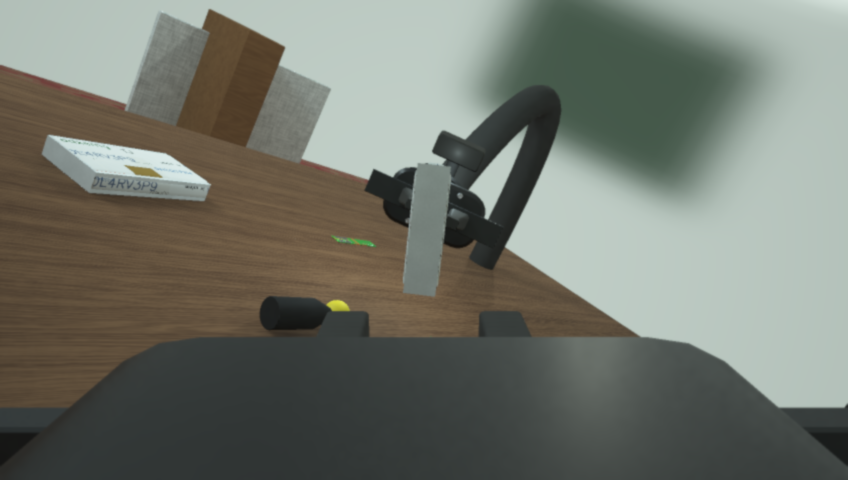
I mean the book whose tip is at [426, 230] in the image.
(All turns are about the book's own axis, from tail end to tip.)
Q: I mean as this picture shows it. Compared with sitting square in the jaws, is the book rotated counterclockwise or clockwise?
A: counterclockwise
